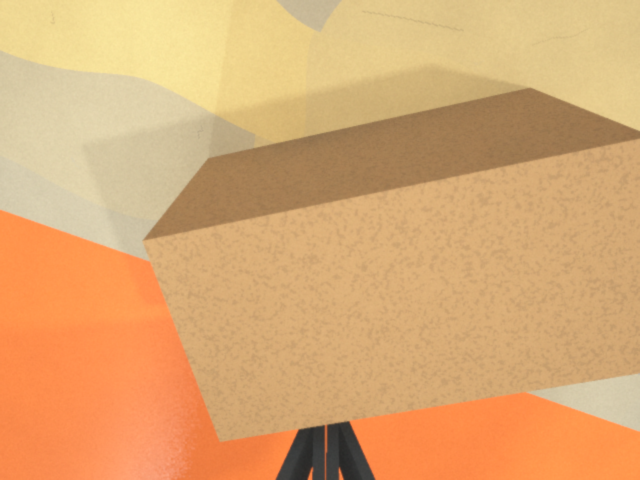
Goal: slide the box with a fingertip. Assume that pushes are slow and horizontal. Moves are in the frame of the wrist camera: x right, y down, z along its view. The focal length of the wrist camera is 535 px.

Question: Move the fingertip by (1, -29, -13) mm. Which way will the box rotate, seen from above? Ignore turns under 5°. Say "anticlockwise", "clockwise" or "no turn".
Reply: clockwise

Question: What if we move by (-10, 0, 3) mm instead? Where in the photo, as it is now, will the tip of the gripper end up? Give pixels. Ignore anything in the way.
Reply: (284, 427)

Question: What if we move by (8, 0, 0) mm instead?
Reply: (361, 431)
